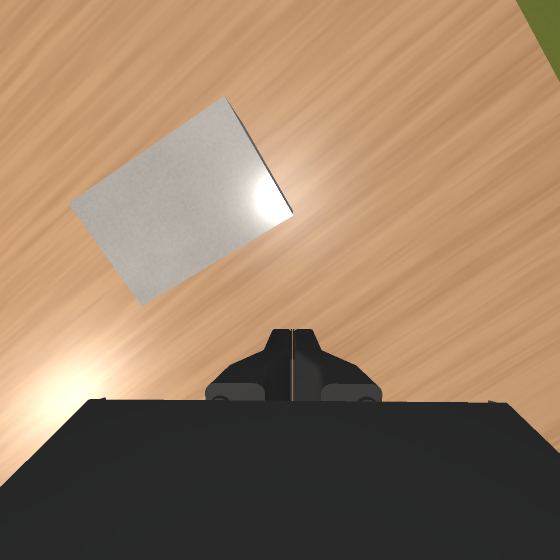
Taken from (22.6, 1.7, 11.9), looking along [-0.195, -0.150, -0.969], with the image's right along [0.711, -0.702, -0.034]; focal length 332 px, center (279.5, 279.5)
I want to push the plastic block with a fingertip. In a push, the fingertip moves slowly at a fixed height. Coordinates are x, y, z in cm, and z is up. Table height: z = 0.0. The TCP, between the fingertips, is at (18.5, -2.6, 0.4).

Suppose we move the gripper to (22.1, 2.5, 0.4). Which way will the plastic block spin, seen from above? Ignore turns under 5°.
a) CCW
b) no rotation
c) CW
a

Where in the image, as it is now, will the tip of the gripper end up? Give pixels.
(263, 189)

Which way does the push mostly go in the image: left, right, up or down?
up
